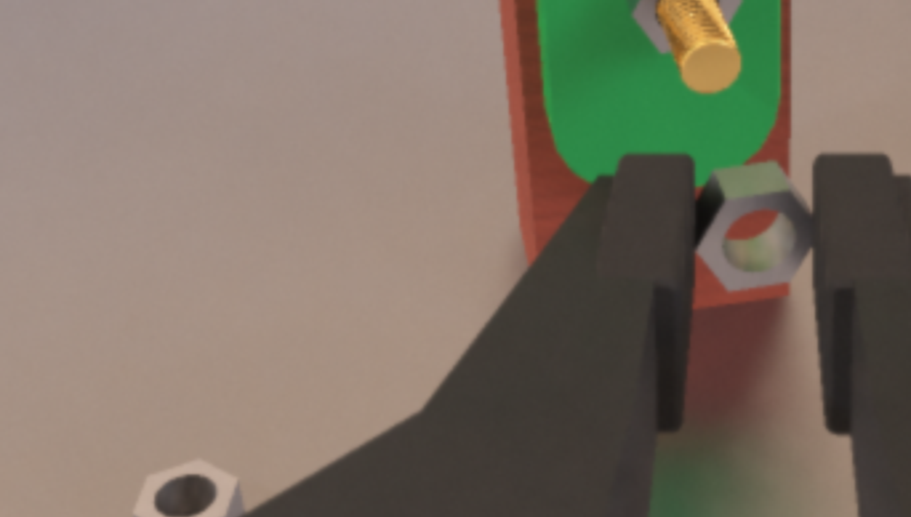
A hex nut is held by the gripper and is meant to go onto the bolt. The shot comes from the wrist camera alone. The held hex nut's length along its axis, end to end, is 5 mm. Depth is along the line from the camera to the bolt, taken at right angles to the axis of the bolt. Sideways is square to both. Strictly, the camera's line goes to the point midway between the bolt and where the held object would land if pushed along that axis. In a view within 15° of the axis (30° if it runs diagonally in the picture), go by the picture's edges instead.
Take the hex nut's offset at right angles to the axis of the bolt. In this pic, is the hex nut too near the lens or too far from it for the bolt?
Too far

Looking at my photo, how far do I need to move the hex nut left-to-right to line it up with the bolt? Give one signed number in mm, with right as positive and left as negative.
+1.9 mm

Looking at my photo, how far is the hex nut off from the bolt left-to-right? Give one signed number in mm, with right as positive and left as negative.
-1.9 mm
